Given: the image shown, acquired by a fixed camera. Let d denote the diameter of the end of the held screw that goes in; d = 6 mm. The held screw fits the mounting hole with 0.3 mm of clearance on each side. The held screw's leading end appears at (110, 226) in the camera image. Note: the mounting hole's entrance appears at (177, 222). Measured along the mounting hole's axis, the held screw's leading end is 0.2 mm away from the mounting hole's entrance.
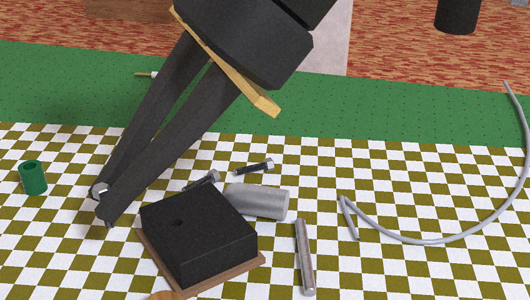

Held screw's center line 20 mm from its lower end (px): (103, 201)
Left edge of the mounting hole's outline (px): (172, 223)
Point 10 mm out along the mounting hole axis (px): (175, 210)
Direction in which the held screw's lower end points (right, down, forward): [0.03, 0.82, 0.57]
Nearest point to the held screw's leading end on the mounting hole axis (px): (177, 222)
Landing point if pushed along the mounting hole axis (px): (110, 226)
